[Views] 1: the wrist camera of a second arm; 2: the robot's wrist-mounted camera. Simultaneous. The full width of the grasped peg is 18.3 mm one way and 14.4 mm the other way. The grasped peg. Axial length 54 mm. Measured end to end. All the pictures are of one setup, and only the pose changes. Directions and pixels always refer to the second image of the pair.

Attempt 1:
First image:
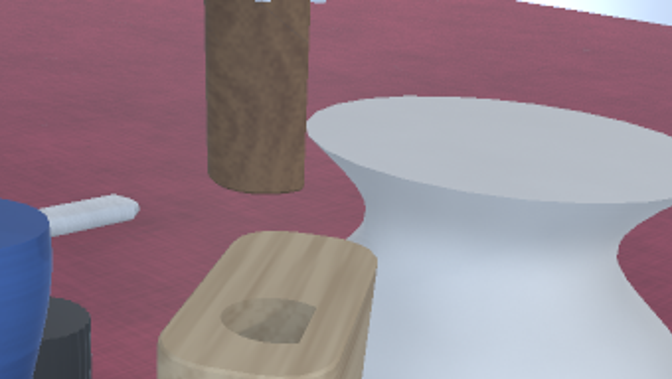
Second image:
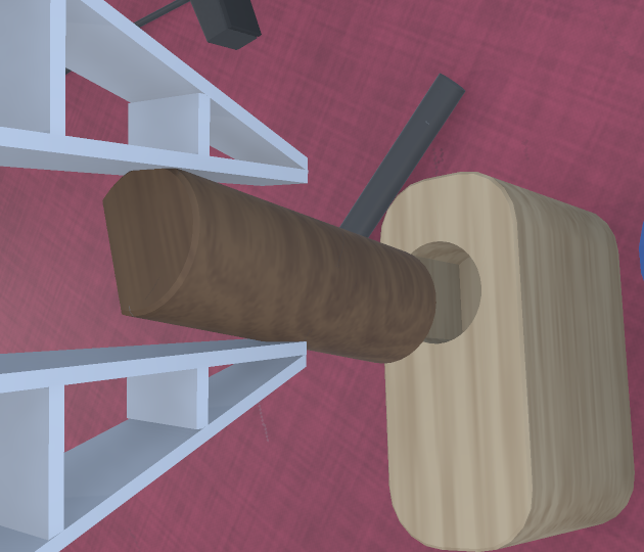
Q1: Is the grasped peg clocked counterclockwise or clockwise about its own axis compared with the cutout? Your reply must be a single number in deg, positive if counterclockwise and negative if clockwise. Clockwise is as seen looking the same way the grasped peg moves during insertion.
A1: 17

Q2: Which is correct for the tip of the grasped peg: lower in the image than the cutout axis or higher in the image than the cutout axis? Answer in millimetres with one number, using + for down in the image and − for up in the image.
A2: 4

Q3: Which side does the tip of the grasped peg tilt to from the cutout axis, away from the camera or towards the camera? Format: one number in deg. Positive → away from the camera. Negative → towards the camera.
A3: 1

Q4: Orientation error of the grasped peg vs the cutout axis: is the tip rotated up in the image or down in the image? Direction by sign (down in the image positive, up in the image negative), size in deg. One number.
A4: 5

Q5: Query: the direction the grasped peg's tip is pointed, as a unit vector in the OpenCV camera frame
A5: [0.57, 0.17, 0.80]

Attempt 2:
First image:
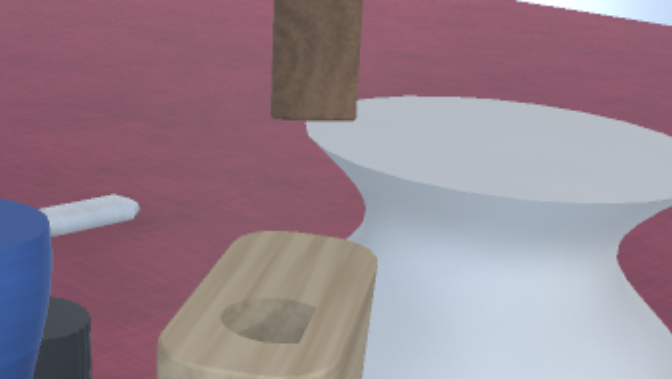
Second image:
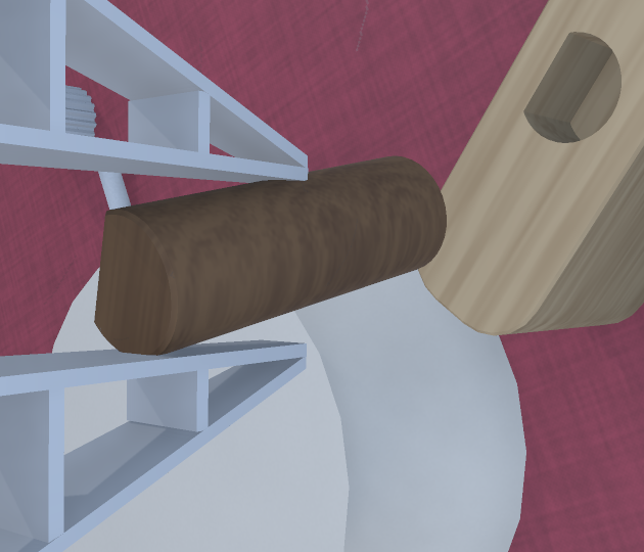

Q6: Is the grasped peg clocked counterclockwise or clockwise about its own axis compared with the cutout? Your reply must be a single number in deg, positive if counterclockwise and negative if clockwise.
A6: 11

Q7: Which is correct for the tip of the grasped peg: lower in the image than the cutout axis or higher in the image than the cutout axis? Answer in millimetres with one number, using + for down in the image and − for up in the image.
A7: 25

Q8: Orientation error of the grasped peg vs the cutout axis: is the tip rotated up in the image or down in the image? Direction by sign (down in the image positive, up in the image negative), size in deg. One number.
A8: -12

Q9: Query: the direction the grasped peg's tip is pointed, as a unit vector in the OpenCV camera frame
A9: [0.65, -0.20, 0.73]

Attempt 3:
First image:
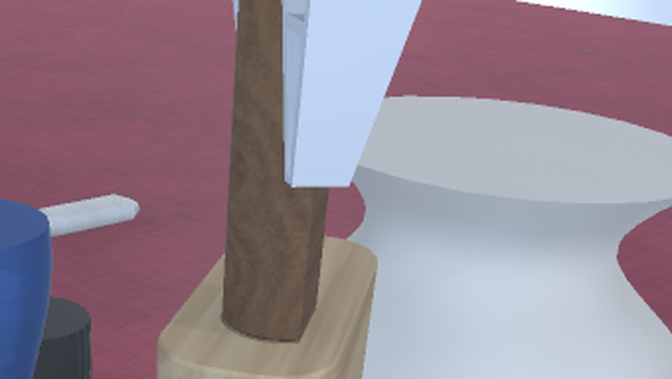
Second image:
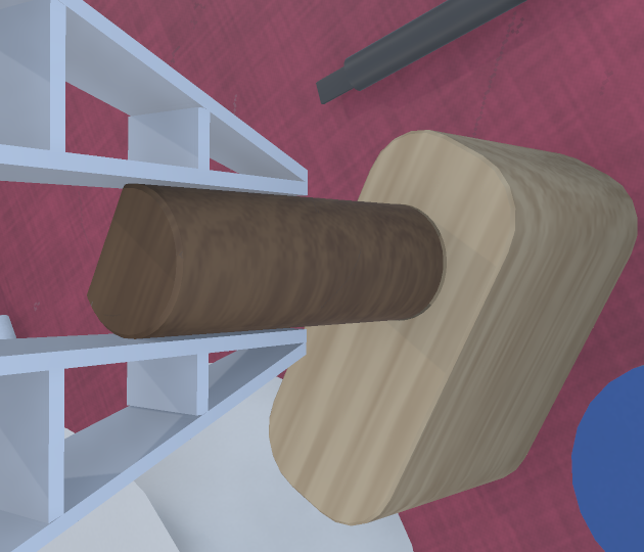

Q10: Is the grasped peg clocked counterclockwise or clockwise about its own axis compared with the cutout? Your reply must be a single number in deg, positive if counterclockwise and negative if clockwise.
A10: 0

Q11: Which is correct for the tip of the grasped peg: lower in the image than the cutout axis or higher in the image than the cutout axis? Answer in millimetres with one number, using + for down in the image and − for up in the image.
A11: 0

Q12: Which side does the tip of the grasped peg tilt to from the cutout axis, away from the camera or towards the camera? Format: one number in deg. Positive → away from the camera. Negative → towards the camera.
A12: 0

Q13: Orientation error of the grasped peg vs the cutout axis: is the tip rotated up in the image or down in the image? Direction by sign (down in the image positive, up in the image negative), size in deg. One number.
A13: 0

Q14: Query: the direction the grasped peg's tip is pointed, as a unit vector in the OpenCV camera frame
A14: [0.63, -0.01, 0.78]

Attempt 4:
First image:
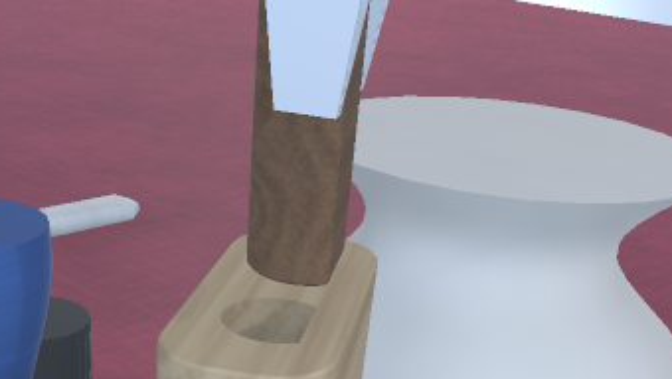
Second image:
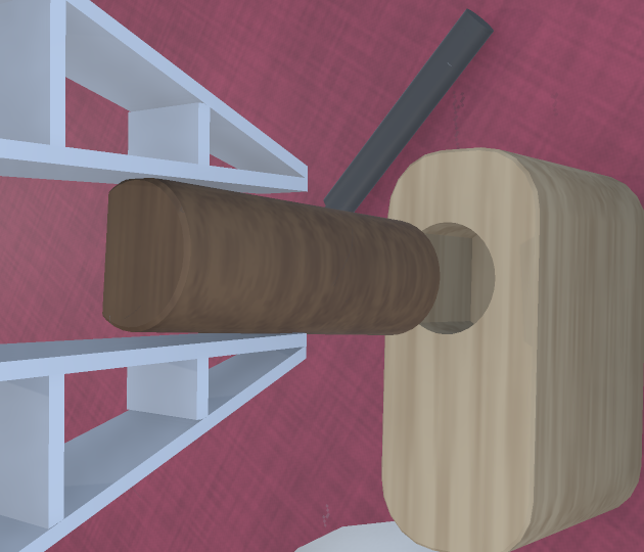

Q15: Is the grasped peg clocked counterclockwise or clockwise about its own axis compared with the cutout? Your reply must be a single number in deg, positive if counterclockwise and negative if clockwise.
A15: 0

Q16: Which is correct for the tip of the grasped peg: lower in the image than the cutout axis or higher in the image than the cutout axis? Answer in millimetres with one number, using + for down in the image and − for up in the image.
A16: 0

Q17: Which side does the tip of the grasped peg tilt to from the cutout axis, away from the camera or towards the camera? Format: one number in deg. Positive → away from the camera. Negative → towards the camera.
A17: 0

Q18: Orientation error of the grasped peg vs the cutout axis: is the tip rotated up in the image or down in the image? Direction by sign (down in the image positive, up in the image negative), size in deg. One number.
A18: 2

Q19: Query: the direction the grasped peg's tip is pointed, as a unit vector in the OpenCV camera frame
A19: [0.60, 0.05, 0.80]

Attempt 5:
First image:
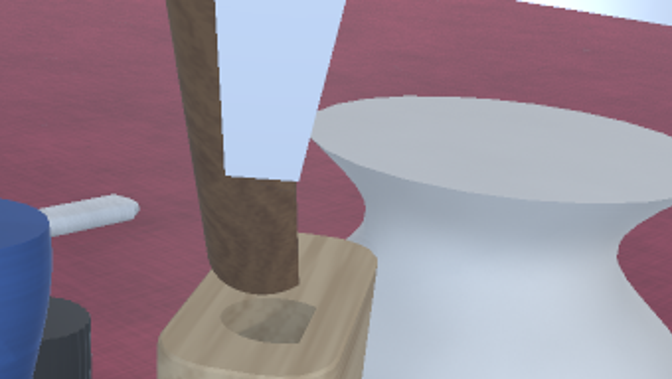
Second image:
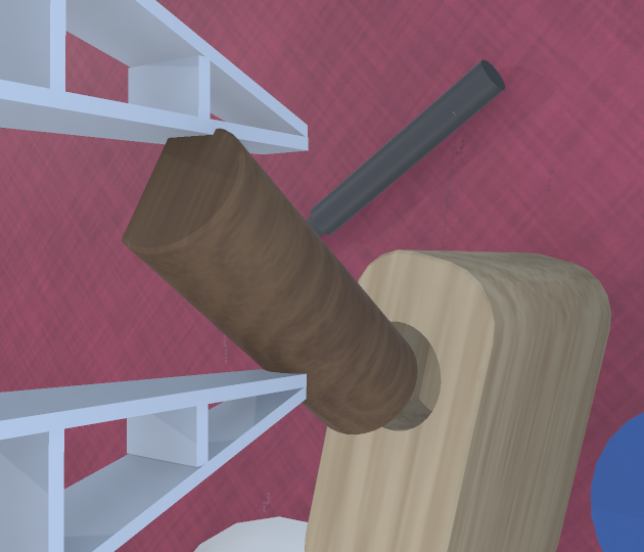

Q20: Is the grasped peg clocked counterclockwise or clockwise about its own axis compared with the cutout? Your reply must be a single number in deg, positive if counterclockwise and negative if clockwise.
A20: 14

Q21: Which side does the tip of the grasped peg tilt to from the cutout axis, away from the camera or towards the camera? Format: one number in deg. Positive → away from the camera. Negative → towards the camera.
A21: 14

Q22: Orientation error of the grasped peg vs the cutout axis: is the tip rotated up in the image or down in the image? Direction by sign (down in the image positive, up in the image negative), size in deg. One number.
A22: 29

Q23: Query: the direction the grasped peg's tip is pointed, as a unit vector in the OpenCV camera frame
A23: [0.43, 0.51, 0.75]
